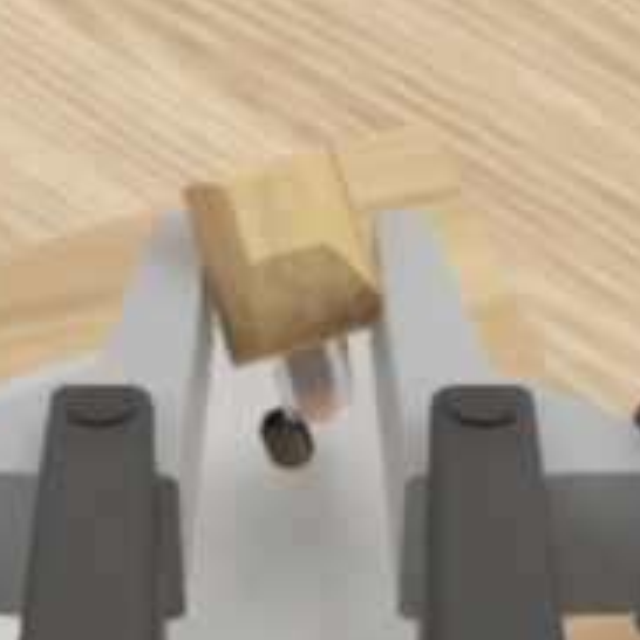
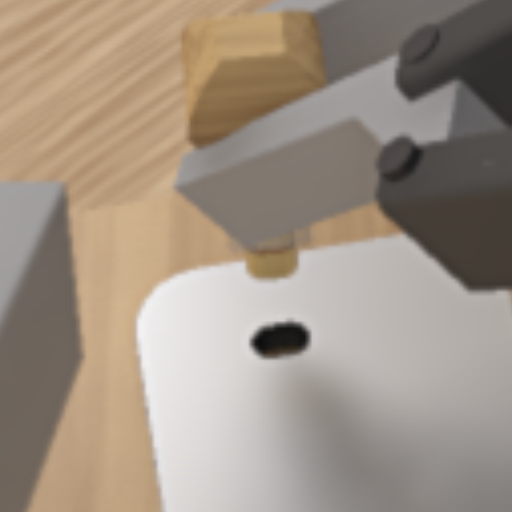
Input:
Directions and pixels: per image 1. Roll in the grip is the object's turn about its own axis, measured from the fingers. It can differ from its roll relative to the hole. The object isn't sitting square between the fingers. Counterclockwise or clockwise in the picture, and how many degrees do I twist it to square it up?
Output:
Clockwise, 16°

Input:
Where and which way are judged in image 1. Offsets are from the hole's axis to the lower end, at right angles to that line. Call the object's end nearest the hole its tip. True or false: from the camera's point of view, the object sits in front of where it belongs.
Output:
False

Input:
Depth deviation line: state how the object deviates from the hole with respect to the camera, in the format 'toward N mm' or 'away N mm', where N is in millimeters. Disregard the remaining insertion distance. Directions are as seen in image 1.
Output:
away 1.0 mm

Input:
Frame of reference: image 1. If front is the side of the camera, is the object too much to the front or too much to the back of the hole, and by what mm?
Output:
Too much to the back, 1.0 mm.

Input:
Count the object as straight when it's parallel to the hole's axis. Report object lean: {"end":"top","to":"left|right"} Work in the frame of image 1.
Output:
{"end":"top","to":"left"}

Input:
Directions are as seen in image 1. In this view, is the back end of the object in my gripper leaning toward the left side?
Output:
Yes

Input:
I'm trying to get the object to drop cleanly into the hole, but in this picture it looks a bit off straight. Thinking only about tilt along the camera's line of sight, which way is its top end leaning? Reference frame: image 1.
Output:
Toward the camera

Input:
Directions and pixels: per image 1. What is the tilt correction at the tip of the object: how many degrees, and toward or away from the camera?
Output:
2° toward the camera

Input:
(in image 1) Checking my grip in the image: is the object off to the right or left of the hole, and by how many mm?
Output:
Right, 3.1 mm

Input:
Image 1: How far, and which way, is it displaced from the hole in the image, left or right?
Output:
3.1 mm right

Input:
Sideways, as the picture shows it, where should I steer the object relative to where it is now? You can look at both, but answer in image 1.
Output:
Further left
